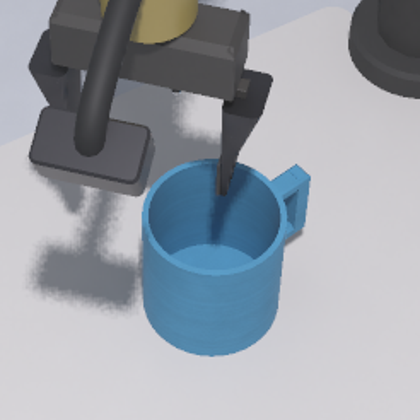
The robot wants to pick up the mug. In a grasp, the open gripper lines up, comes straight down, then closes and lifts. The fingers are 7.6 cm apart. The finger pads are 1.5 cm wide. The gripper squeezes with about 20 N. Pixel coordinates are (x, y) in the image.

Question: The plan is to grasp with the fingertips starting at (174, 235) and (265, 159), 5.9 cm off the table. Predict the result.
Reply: It's held firmly, and lifts cleanly.
